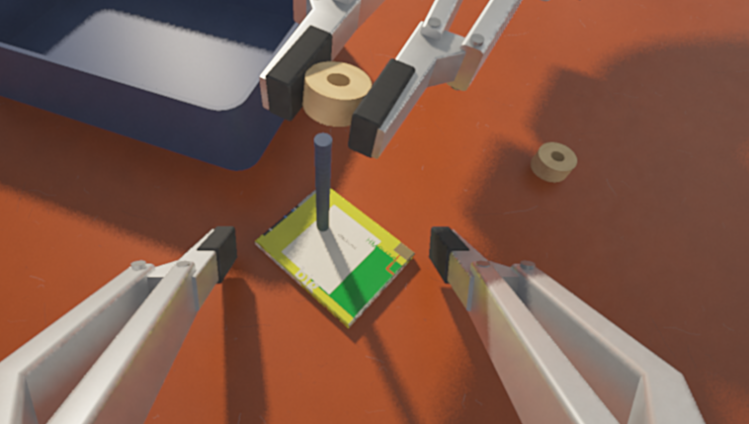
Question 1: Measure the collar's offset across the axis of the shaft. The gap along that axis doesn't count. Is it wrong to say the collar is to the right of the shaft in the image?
No
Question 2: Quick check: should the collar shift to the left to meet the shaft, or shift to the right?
It should shift to the left.
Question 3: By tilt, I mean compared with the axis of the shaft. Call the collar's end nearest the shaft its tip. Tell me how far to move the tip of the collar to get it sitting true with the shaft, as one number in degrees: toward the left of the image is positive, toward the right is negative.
-6.3°
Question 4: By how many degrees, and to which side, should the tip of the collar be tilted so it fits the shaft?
6.3° to the right
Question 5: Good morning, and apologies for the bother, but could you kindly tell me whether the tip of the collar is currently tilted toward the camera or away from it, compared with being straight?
Toward
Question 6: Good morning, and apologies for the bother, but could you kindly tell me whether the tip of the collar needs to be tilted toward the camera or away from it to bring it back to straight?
Away
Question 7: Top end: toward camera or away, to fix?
toward
